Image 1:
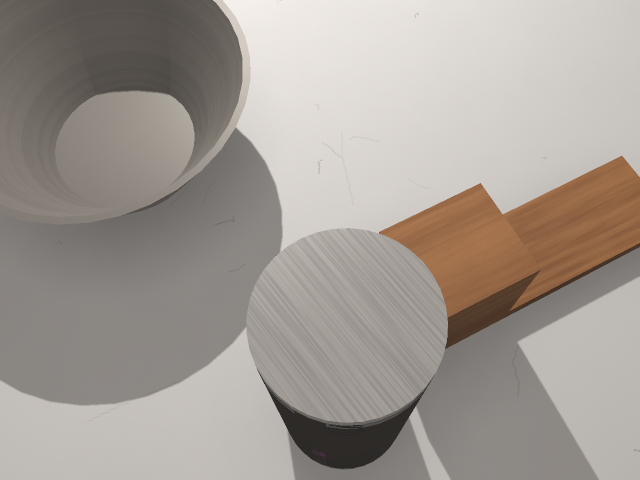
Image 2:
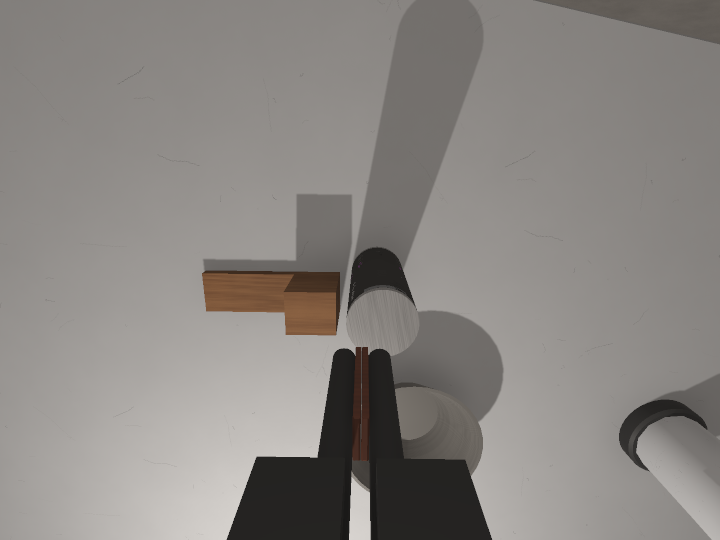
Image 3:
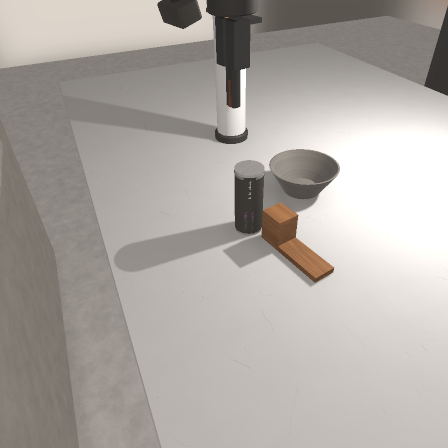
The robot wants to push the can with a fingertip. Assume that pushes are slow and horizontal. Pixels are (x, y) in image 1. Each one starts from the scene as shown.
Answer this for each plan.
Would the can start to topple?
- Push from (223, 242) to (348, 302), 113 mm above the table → Yes
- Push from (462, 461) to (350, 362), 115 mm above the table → Yes
